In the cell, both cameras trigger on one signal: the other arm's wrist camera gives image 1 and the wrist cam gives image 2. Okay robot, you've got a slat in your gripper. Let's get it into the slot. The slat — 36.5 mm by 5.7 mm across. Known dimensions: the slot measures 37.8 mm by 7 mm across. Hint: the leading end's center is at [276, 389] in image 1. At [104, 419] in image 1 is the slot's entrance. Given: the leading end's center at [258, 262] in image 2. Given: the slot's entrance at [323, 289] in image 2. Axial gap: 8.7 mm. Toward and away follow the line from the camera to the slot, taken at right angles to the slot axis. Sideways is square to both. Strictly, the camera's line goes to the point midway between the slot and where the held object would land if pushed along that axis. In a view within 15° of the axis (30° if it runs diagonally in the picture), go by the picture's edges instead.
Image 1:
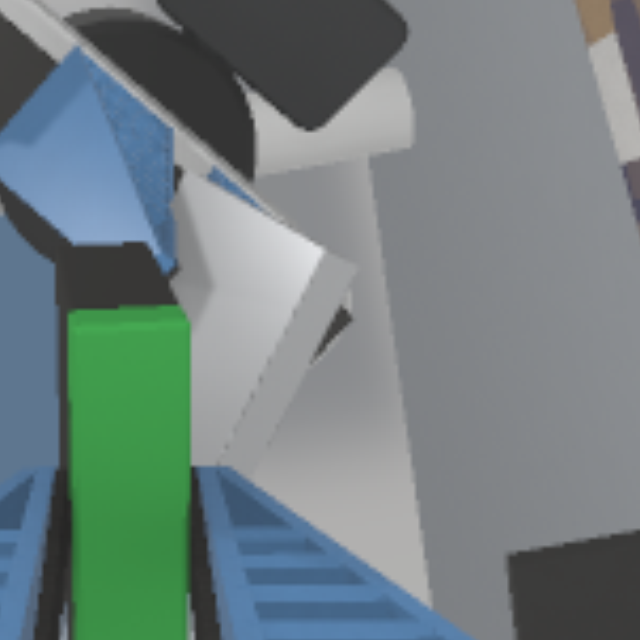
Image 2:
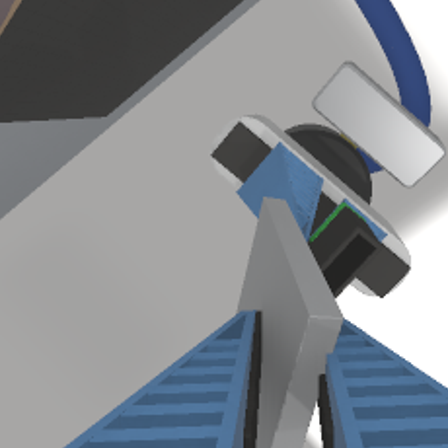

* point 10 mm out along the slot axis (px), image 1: [96, 381]
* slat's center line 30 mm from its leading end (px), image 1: [187, 306]
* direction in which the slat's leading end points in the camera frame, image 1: [0.31, 0.20, -0.93]
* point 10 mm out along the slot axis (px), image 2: [328, 307]
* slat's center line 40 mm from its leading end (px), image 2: [290, 381]
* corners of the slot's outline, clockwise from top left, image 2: [358, 234], [376, 248], [289, 341], [271, 328]
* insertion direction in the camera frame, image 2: [-0.06, -0.24, 0.97]
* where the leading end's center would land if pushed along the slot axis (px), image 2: [259, 248]
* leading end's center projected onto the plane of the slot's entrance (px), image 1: [297, 422]

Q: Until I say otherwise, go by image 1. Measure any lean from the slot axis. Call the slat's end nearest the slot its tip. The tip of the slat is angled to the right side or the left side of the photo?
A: It is angled to the right side.

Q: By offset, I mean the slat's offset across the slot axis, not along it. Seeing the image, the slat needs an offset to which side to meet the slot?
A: The left

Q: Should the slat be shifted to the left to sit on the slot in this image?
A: Yes

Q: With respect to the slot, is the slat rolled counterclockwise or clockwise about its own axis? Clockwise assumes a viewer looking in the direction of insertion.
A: counterclockwise

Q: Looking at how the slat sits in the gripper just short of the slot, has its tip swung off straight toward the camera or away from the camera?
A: Its tip has swung 4.7° away from the camera.

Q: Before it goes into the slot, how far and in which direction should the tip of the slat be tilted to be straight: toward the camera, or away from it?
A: 4.7° toward the camera

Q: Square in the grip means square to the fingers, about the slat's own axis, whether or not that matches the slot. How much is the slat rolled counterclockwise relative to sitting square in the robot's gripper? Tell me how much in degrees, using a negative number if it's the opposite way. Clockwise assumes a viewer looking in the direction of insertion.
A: -14.7

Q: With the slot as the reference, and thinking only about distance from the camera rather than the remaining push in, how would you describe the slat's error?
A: Further from the camera than the target

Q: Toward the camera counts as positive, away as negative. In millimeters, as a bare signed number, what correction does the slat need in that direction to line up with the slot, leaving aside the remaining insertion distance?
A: 10

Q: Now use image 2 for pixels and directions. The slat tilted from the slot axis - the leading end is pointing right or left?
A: left

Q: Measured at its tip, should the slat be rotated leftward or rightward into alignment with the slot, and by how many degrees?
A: Rightward, 7.6°
